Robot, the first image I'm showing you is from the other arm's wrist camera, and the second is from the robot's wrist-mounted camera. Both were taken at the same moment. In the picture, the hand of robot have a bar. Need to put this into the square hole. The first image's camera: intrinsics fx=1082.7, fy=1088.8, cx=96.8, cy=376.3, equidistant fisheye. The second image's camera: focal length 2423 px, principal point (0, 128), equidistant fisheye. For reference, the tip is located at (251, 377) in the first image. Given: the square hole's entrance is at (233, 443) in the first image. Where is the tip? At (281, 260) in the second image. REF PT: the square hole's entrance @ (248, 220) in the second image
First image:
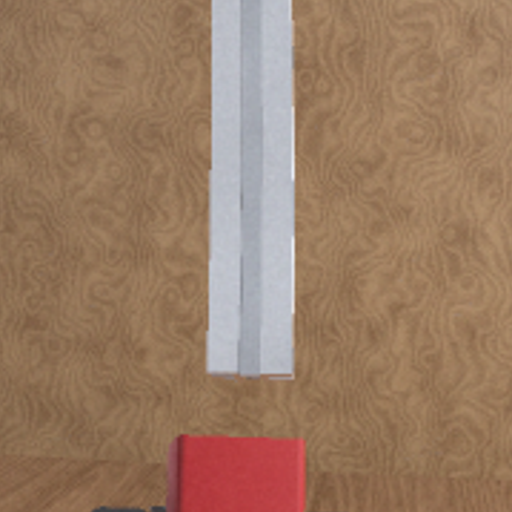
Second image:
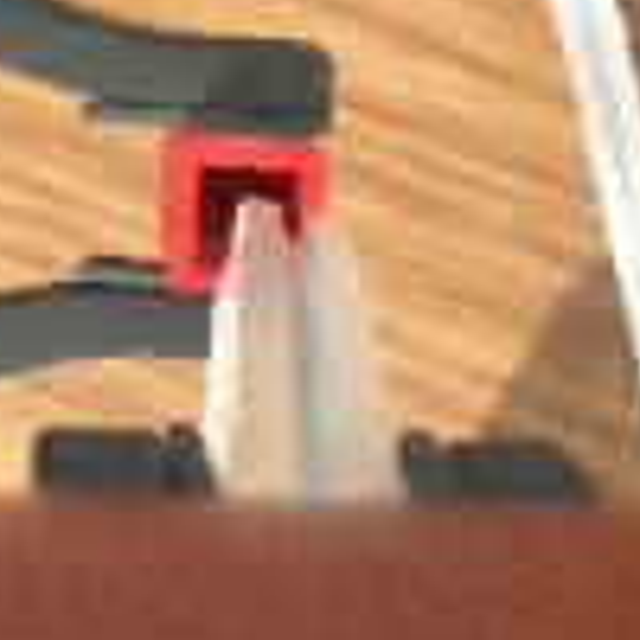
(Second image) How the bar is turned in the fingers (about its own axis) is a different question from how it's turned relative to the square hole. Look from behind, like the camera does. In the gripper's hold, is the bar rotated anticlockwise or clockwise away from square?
It's rotated clockwise by 12 degrees.
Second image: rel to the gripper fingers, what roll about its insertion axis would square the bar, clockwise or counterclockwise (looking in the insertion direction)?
counterclockwise
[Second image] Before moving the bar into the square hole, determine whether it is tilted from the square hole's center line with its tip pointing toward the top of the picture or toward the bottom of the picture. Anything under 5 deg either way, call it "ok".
ok
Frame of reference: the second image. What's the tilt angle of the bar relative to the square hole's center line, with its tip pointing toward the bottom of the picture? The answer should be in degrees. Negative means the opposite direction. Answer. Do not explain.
0
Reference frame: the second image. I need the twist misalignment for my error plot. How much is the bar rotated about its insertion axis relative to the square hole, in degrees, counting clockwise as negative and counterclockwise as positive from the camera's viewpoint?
-12°
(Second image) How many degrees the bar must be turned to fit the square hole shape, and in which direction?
12° counterclockwise
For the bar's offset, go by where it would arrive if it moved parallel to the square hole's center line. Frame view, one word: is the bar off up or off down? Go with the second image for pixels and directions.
down
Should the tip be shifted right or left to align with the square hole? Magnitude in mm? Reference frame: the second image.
left, 2.6 mm
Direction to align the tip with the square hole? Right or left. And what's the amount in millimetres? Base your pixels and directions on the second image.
left, 2.6 mm
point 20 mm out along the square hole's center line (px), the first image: (236, 278)
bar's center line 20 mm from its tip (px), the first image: (253, 216)
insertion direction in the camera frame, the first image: [-0.04, 0.99, -0.16]
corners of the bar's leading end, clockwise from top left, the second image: (243, 195), (346, 223), (318, 324), (216, 296)
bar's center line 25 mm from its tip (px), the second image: (283, 308)
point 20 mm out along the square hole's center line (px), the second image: (262, 254)
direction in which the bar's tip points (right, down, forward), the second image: [0.11, -0.11, 0.99]
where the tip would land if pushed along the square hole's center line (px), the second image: (274, 245)
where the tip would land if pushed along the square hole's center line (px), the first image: (250, 446)
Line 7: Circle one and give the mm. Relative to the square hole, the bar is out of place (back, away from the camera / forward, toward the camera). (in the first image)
Back, away from the camera, 3.0 mm
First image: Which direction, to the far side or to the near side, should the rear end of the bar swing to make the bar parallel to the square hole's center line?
far side
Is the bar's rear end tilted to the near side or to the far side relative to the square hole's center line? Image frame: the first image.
near side
